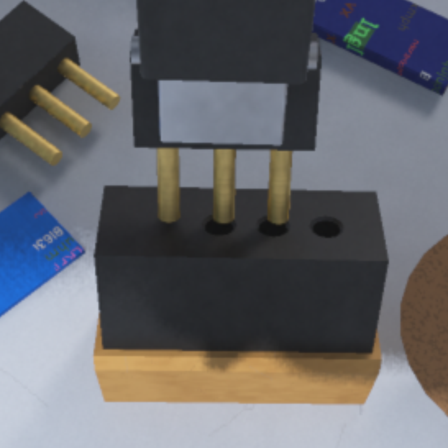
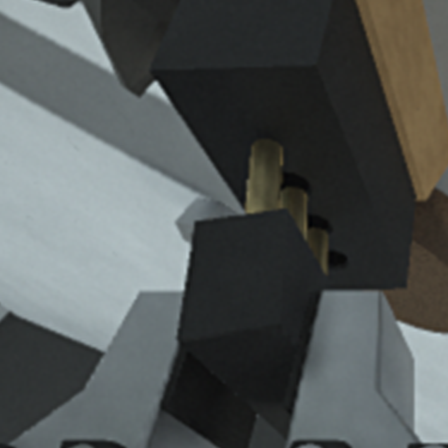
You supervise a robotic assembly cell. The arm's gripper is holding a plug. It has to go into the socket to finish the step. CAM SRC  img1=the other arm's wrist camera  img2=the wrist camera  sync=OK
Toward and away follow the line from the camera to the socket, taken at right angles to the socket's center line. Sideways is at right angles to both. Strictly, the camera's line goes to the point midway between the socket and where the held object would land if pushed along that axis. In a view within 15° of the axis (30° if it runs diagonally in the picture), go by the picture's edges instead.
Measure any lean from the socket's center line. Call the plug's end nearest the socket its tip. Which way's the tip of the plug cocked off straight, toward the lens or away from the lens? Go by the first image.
Toward

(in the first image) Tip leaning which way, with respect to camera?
Toward the camera.

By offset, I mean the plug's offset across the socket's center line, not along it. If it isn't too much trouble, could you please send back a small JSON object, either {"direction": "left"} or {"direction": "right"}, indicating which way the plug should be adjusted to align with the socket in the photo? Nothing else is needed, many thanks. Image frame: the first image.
{"direction": "right"}

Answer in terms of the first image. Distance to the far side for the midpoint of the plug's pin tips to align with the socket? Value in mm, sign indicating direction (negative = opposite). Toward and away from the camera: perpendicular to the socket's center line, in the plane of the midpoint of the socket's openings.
0.0
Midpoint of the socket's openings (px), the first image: (273, 225)
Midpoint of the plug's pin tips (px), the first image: (223, 217)
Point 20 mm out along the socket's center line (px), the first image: (278, 150)
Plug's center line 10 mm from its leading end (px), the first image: (224, 177)
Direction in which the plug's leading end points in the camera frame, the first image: [-0.04, 0.81, 0.59]
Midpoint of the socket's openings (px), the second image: (312, 225)
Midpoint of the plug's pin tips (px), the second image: (293, 196)
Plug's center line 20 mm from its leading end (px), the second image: (288, 284)
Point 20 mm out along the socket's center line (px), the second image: (294, 311)
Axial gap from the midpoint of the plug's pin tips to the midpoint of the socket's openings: 1.6 mm
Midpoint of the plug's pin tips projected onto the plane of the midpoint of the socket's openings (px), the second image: (295, 189)
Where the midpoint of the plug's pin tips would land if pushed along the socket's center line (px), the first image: (223, 223)
